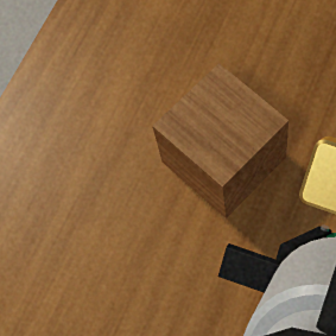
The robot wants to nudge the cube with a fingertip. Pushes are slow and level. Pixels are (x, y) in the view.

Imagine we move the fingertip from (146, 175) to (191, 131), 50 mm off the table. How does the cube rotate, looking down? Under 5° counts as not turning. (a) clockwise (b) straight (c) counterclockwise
a
